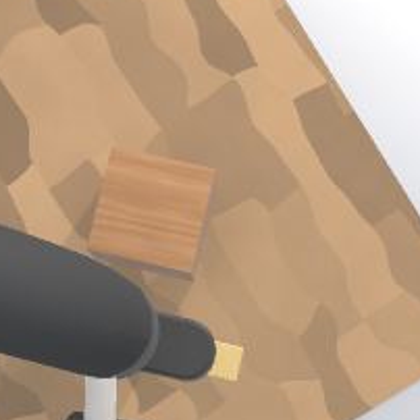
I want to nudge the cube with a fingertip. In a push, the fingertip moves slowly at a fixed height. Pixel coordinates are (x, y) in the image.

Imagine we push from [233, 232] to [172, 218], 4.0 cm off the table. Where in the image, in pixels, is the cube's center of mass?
[153, 215]

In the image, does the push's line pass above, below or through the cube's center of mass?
Through it

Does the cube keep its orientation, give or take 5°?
Yes.
